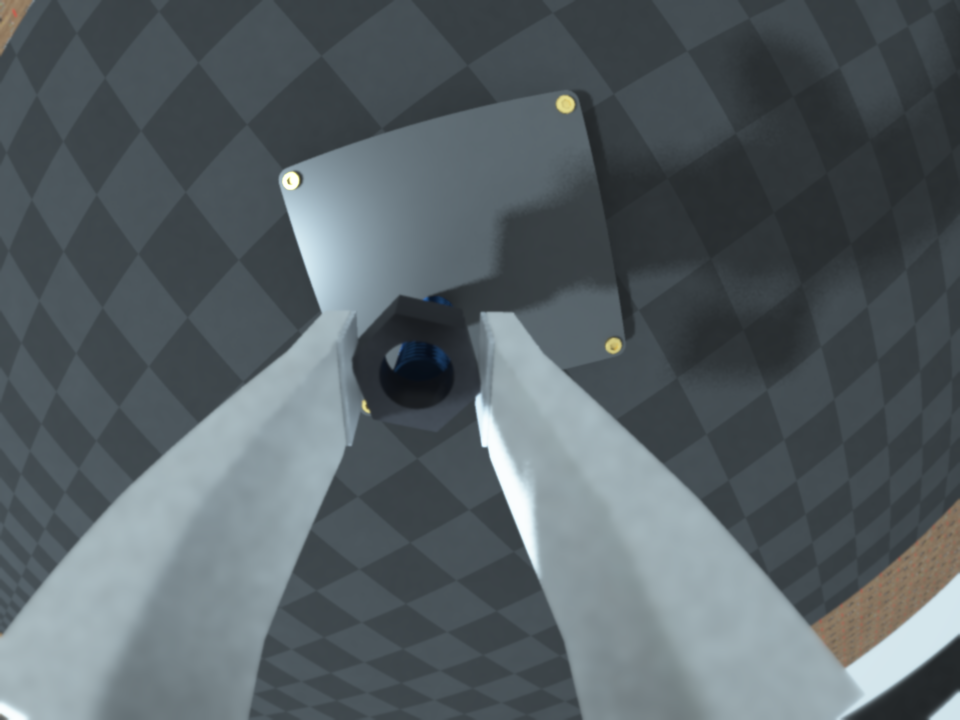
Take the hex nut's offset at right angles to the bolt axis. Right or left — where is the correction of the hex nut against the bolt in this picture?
Right

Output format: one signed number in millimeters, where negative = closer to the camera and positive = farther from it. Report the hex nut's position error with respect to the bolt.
-10.4

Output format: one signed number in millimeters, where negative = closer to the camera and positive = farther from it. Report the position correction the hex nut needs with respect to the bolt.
10.4

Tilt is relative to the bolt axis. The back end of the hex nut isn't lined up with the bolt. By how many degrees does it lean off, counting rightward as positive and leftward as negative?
+4°

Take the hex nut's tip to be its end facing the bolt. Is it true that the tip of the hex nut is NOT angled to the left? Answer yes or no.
no

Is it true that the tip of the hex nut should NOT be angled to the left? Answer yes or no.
yes
